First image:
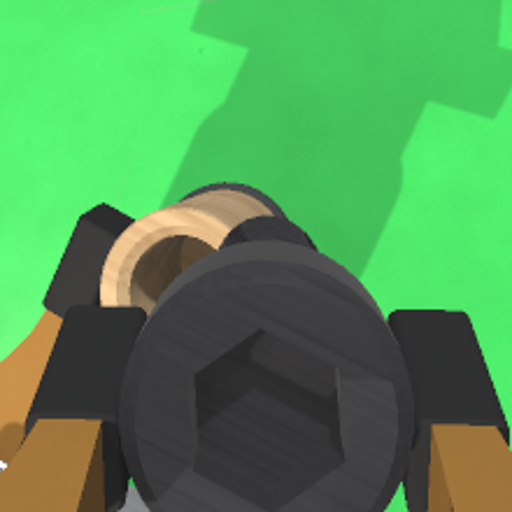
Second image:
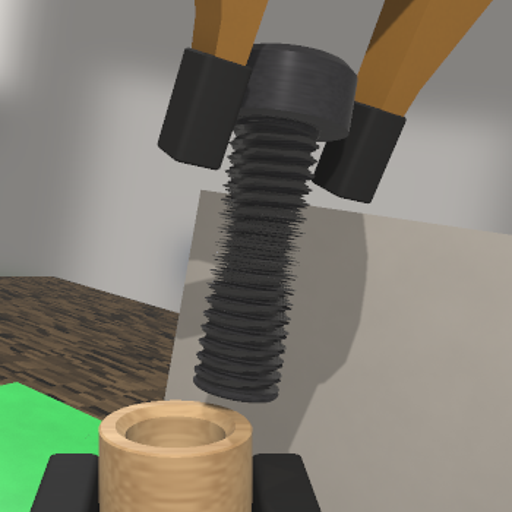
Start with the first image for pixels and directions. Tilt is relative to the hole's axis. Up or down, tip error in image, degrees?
Up 3°
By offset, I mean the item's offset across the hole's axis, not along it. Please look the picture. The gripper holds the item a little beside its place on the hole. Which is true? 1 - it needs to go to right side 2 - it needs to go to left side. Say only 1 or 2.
2
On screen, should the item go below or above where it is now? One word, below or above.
below
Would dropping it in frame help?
Yes
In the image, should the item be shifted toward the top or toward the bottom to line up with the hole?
Toward the bottom
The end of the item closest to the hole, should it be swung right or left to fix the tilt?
It should be swung right.
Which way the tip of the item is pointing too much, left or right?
It points too much to the left.
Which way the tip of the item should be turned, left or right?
It should be turned to the right.
